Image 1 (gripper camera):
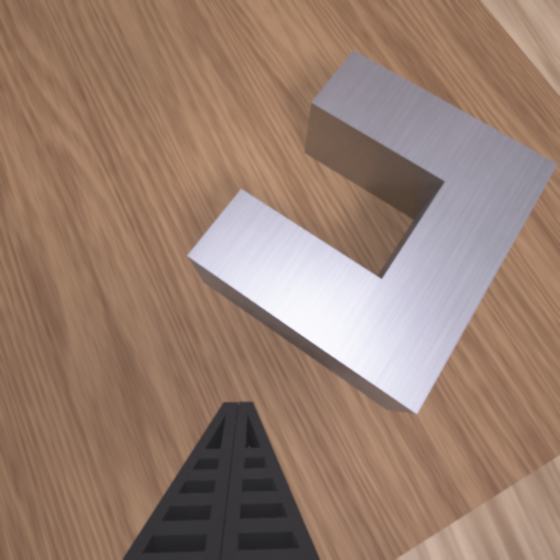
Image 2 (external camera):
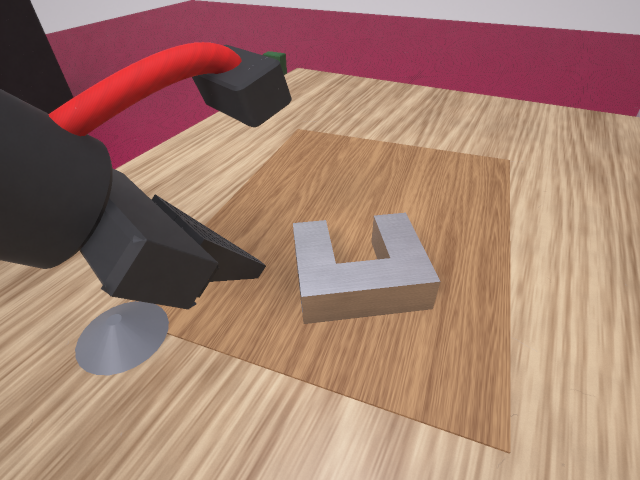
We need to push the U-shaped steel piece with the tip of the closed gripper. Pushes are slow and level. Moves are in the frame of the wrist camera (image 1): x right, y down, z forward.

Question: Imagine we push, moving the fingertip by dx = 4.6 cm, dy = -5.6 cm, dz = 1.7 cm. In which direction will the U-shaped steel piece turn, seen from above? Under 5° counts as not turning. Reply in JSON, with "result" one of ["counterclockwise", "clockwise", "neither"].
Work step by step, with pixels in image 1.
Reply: The push goes from (239, 416) to (374, 241).
In image 1, it goes mostly up.
The center of mass is at (382, 234). Projected to the push's height, it's at (386, 228).
The push's line passes through the center of mass.
Pushing up, through the center of mass, slides it with almost no turn.
Answer: {"result": "neither"}

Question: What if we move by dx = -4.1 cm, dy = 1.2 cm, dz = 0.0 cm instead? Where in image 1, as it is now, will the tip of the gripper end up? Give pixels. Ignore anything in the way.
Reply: (106, 455)

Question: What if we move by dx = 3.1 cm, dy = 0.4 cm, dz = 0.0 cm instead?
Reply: (339, 430)
